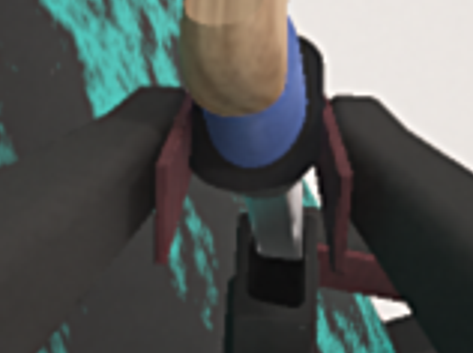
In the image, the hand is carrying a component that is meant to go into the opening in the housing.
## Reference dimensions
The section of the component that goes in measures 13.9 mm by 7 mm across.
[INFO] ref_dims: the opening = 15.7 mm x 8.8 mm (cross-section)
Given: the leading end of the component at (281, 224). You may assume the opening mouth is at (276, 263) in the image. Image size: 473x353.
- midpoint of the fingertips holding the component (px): (256, 127)
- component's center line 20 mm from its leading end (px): (264, 143)
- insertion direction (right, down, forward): [-0.04, 0.67, 0.74]
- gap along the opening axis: 0.2 cm

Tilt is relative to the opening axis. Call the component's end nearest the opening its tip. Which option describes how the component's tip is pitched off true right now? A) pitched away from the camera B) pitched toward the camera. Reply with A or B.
A

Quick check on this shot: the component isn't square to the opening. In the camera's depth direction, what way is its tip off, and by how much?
Away from the camera, 2°

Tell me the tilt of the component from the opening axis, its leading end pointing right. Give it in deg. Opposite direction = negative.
10

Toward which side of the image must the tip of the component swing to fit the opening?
Left

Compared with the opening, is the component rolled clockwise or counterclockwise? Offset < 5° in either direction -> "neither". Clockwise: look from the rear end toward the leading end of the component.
neither

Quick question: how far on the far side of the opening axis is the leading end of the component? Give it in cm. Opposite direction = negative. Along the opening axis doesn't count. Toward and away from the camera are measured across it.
0.6

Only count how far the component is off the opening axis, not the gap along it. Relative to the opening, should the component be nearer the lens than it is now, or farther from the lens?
Nearer
